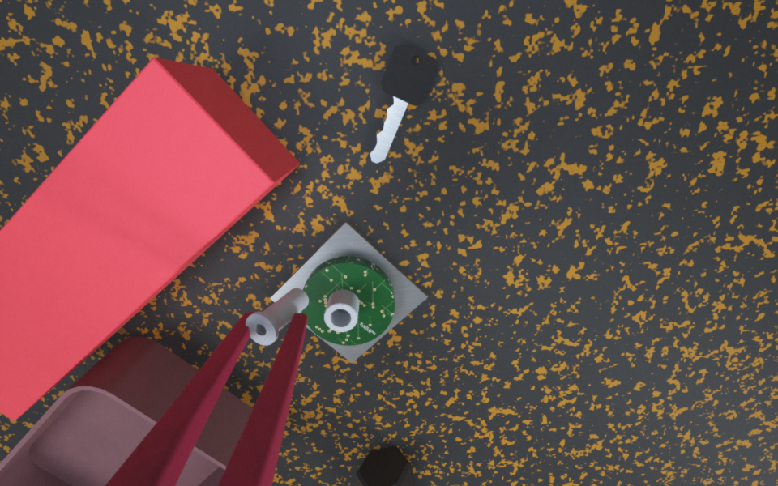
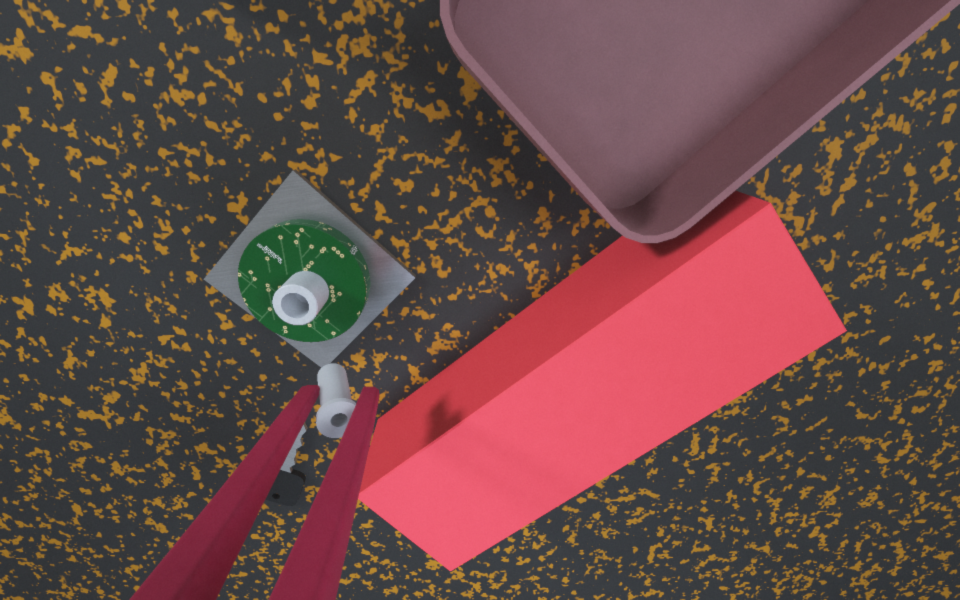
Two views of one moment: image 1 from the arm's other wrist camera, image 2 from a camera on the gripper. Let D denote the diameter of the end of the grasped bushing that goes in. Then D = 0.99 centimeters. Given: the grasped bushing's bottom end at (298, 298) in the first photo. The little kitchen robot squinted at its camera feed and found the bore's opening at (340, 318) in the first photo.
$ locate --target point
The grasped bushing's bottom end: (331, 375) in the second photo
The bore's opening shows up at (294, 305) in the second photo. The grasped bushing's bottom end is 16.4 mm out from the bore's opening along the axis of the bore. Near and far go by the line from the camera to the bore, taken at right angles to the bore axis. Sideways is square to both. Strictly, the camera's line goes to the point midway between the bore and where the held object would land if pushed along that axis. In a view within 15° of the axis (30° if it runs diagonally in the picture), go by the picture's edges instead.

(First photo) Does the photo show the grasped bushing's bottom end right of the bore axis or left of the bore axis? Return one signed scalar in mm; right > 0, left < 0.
-21.3

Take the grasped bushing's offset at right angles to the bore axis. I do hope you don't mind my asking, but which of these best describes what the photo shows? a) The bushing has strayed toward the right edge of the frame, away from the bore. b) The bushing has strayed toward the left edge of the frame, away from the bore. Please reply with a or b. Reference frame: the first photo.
b

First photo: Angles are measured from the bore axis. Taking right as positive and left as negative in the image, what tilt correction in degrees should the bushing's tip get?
-19.0°

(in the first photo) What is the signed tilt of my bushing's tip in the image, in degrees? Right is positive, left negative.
19.0°

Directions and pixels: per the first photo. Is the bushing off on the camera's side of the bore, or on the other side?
the camera's side

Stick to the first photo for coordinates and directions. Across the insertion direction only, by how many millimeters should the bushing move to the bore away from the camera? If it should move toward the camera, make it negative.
+14.2 mm
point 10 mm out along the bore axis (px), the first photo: (338, 329)
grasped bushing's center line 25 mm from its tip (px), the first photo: (263, 327)
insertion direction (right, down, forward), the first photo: [-0.01, -0.34, 0.94]
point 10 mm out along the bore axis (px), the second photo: (285, 317)
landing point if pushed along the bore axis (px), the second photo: (343, 352)
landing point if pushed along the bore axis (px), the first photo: (305, 281)

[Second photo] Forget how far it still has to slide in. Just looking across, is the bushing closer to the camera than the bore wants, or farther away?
farther away

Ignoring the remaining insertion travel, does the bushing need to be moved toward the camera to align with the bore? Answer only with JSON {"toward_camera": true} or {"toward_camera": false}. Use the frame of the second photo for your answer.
{"toward_camera": true}
